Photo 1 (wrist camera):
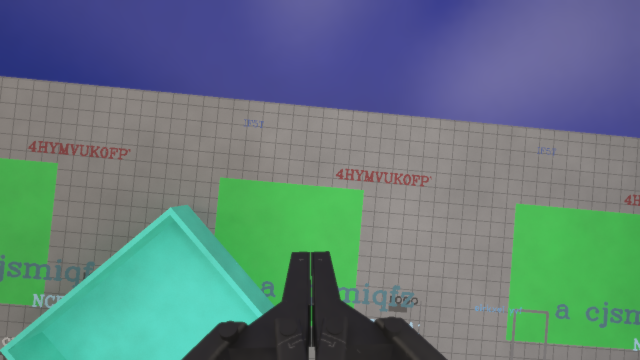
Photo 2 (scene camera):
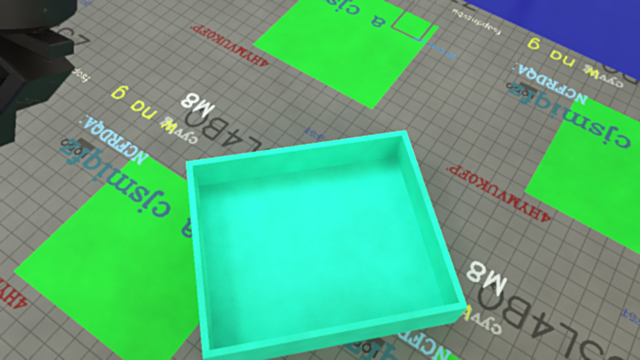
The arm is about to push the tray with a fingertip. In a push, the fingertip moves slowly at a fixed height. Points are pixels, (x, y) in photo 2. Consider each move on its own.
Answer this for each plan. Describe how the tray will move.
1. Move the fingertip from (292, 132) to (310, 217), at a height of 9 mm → It slides along with almost no turn.
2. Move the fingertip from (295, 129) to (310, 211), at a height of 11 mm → It slides along with almost no turn.
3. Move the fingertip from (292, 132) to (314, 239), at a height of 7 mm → It slides along with almost no turn.
